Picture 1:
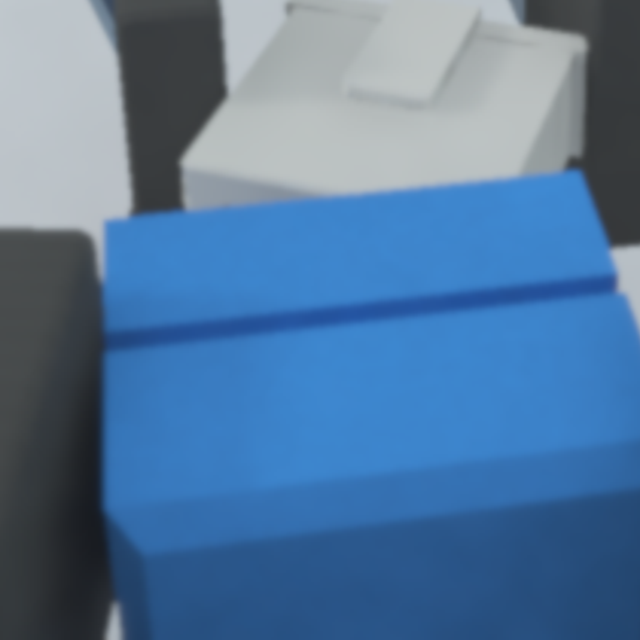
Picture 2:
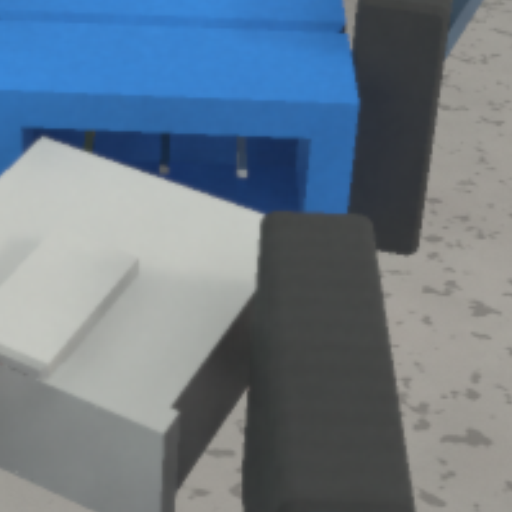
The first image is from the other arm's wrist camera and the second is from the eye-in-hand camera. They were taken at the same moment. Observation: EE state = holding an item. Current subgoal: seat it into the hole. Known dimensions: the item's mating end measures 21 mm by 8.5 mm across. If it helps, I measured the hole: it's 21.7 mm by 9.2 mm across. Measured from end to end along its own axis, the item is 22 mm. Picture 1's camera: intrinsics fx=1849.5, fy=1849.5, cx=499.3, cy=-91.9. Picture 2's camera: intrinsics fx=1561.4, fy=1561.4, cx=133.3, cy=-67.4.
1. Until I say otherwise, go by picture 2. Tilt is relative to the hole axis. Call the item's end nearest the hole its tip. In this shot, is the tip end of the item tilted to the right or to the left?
It's tilted to the right.
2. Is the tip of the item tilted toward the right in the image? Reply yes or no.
yes
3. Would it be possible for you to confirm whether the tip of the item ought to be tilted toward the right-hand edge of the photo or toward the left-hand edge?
It ought to be tilted toward the left-hand edge.
